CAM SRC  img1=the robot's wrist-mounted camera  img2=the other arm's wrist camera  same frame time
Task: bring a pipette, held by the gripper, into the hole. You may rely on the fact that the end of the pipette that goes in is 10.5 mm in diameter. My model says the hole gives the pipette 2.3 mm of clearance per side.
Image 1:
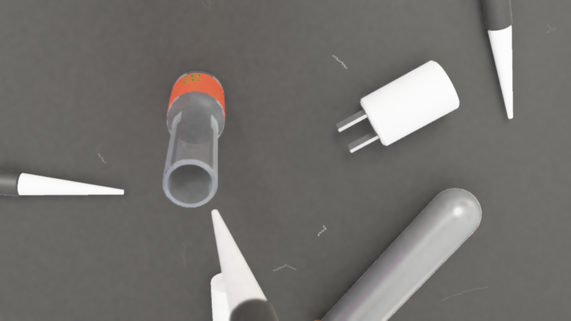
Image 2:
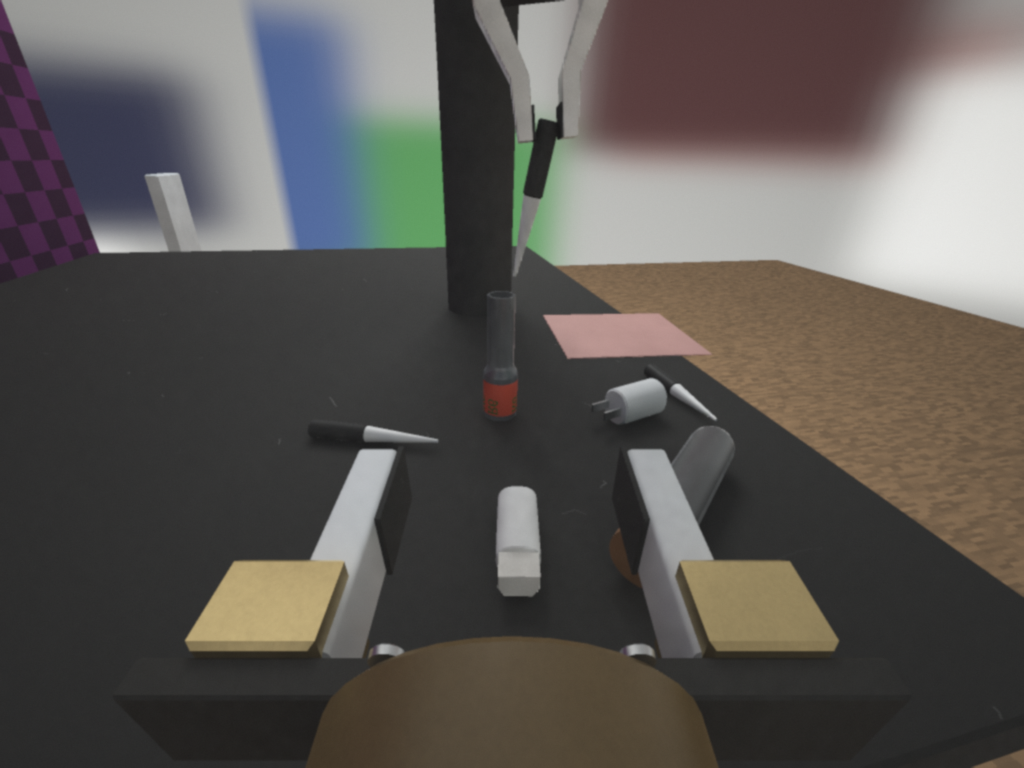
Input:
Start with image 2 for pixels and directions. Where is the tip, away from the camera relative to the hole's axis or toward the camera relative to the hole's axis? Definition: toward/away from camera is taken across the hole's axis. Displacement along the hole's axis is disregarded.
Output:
Toward
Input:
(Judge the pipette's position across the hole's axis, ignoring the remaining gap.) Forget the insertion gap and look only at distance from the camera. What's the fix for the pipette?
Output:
Move it away from the camera.
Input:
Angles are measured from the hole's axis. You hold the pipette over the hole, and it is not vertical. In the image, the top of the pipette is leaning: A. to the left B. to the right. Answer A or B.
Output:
B
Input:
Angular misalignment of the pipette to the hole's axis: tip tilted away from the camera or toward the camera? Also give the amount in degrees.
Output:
Away, 3°
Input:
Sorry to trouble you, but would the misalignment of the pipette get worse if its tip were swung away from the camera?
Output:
Yes
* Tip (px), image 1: x=214, y=212
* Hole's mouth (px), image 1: x=190, y=184
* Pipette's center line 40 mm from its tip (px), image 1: x=243, y=294
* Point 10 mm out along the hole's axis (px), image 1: x=188, y=199
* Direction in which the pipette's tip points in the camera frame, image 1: [-0.29, -0.46, 0.84]
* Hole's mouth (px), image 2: x=501, y=294
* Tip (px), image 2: x=514, y=276
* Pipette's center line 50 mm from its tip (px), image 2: x=533, y=191
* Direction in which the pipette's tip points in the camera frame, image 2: [-0.21, 0.85, 0.49]
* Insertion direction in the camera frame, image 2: [-0.02, 0.89, 0.46]
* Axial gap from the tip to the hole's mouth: 13.0 mm
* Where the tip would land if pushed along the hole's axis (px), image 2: x=514, y=296
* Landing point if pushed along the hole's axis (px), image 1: x=214, y=192
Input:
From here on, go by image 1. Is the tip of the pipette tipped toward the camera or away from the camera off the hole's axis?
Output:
Toward
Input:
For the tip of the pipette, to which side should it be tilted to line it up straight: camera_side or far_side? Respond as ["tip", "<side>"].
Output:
["tip", "far_side"]
